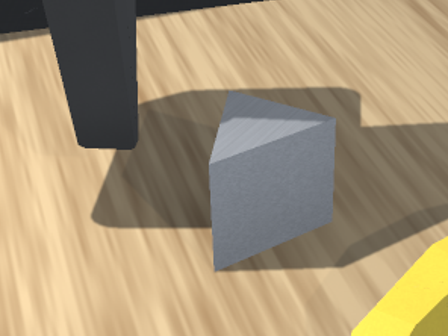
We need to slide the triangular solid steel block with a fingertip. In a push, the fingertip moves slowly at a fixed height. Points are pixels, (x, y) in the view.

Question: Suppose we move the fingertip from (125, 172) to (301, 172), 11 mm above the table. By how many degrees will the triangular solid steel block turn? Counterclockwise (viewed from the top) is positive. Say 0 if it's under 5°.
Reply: -66
